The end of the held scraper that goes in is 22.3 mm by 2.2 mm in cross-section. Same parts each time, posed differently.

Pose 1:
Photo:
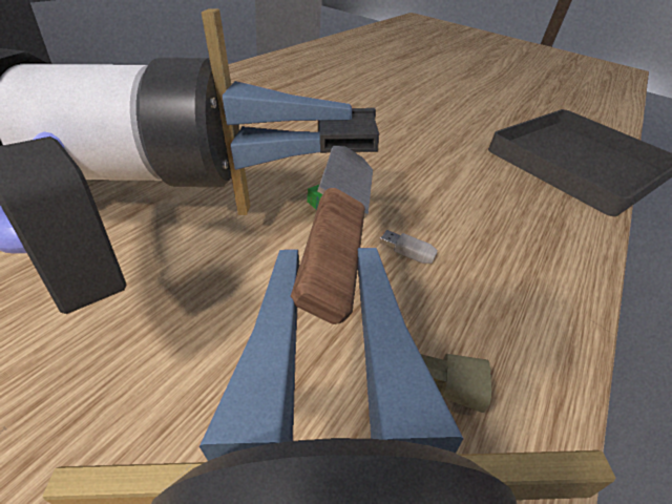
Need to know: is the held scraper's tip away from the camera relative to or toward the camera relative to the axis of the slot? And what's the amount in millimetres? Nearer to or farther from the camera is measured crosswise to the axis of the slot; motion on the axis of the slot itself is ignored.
away, 1.5 mm
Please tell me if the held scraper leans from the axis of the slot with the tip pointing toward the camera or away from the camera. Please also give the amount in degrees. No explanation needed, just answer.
away, 2°
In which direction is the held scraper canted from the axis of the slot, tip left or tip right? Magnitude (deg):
right, 8°
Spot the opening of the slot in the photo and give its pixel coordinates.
(349, 143)
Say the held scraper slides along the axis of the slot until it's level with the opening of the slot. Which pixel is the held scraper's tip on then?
(352, 145)

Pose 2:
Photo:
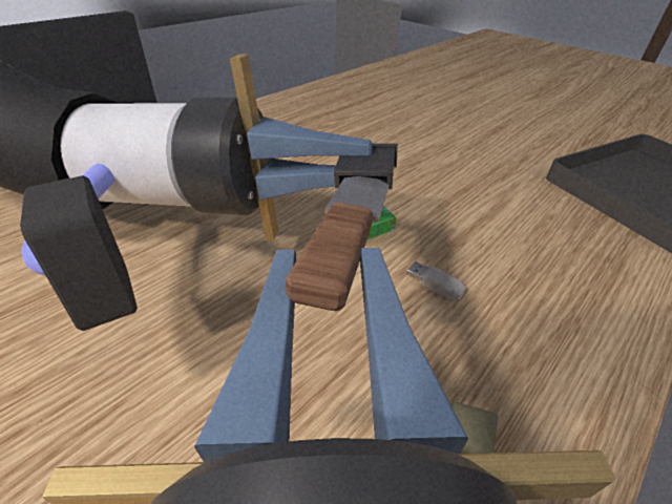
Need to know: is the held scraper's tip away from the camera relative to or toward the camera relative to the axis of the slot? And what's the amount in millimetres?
toward, 1.9 mm
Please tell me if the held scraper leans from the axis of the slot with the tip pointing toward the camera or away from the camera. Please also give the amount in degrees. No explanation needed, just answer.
away, 8°
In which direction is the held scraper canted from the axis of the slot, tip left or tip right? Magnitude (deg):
right, 5°
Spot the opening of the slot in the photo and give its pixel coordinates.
(363, 180)
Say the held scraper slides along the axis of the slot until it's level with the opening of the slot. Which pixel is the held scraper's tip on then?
(368, 178)

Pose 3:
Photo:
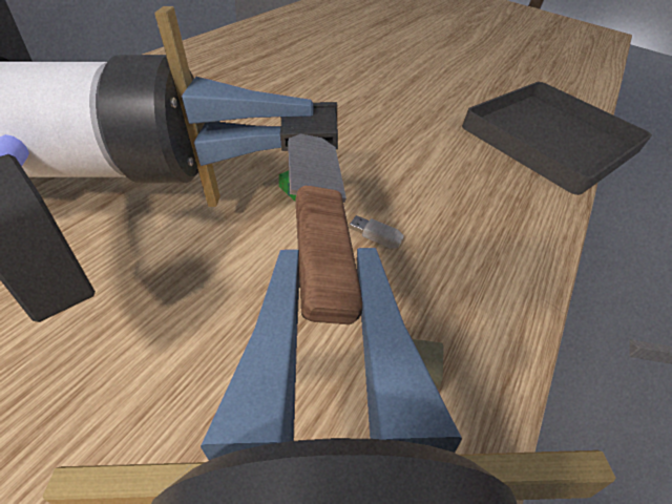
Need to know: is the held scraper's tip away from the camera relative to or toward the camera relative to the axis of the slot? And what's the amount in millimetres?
toward, 10.2 mm
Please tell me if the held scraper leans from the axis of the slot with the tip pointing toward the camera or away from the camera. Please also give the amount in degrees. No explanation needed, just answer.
0°
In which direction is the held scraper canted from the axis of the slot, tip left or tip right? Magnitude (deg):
left, 3°
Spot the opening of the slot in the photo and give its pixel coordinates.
(309, 142)
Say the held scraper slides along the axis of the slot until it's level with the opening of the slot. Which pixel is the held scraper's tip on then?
(310, 123)

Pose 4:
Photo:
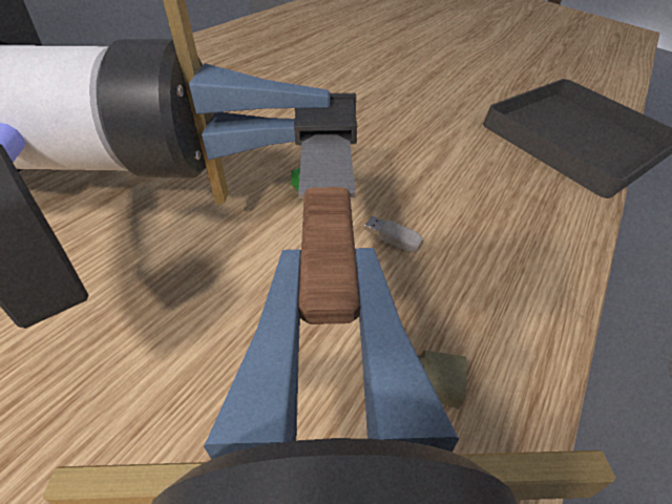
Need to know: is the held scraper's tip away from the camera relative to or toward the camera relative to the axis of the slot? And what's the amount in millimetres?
0.0 mm
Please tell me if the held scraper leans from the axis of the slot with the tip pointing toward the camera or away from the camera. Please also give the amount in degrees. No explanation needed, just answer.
0°
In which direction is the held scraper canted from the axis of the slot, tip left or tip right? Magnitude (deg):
0°
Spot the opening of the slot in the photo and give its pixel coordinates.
(325, 135)
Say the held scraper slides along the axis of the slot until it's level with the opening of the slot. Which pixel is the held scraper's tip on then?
(325, 135)

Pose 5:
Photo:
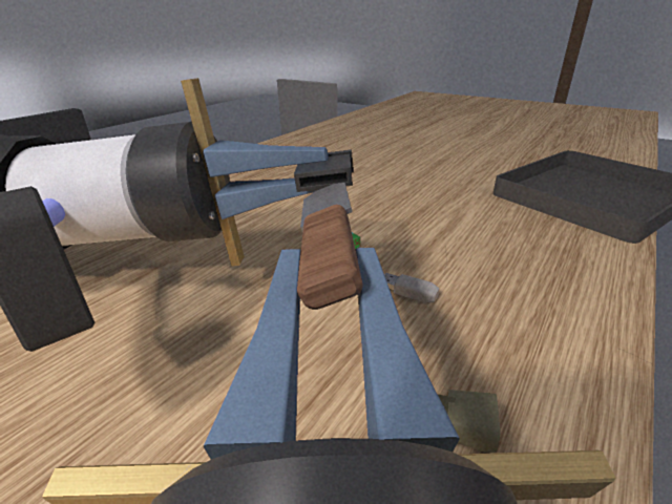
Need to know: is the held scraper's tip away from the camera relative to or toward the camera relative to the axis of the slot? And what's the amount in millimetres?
away, 3.6 mm
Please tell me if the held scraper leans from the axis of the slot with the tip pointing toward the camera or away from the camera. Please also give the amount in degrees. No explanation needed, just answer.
away, 3°
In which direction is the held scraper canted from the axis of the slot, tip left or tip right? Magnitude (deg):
left, 2°
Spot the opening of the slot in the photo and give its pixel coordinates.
(323, 180)
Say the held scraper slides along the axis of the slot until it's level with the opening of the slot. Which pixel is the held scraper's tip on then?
(324, 186)

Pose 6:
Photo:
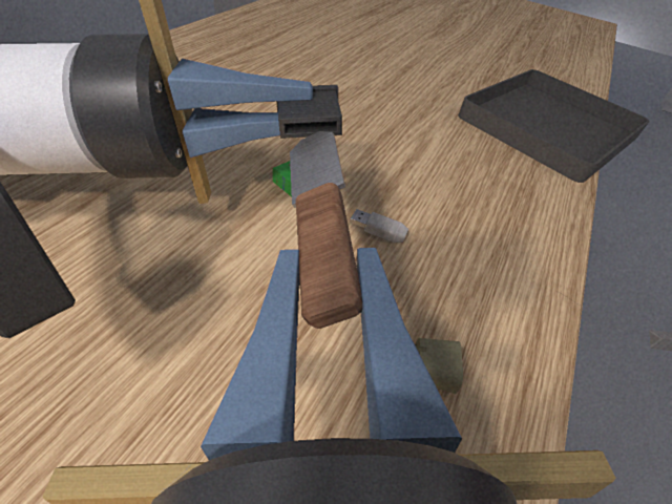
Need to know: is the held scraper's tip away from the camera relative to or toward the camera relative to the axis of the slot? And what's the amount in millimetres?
away, 3.7 mm
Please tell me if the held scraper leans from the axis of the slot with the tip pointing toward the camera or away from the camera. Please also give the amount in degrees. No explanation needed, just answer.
0°
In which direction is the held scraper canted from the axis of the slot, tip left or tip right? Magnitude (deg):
0°
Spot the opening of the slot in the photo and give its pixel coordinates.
(310, 127)
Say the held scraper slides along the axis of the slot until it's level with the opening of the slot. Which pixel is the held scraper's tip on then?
(310, 134)

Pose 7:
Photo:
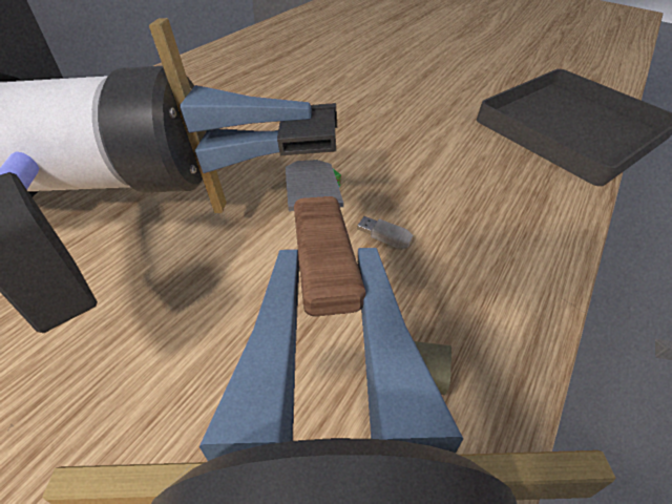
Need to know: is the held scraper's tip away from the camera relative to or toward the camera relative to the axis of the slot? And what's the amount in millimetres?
away, 2.0 mm
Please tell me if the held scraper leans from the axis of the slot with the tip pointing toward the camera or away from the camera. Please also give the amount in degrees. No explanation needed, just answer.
away, 10°
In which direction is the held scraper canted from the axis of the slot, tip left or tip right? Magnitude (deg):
left, 5°
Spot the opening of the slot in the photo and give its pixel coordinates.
(307, 145)
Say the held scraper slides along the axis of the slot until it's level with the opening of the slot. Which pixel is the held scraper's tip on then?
(307, 149)

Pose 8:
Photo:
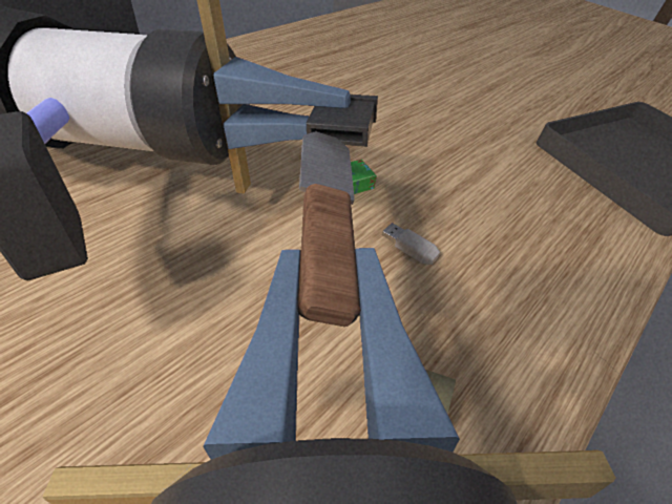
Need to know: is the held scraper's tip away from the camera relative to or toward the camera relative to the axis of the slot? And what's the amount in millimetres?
away, 1.8 mm
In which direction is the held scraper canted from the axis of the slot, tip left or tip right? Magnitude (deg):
left, 11°
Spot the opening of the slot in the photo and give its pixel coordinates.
(336, 135)
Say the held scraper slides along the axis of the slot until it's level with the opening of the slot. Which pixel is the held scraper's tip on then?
(326, 134)
